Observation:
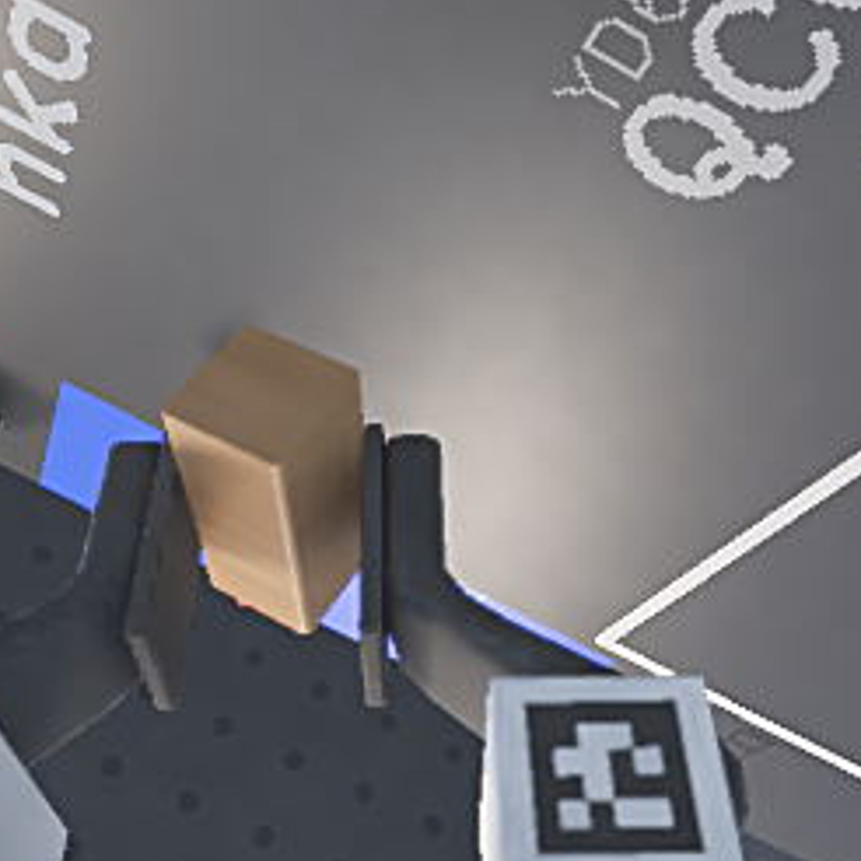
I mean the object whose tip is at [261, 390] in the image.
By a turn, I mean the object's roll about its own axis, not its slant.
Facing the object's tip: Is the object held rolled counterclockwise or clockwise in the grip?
Clockwise
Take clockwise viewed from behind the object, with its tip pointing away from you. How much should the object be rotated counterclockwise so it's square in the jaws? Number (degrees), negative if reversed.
-32
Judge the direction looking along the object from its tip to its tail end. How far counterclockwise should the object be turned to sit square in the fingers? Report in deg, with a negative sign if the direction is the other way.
+32
